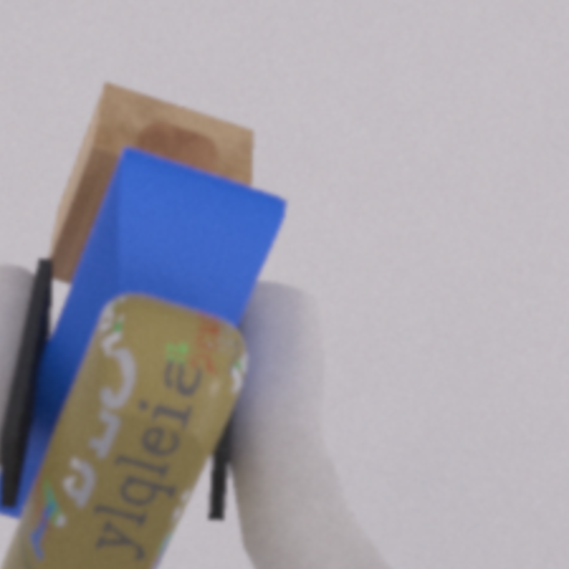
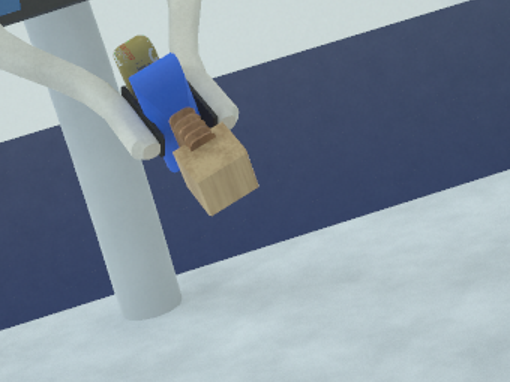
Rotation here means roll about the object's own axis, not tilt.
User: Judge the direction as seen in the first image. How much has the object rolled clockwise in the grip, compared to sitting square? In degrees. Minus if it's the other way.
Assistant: 16.4
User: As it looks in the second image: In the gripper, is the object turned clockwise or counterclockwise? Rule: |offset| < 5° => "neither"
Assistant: counterclockwise
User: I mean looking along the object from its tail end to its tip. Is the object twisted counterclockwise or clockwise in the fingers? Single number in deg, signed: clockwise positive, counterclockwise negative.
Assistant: 16.4
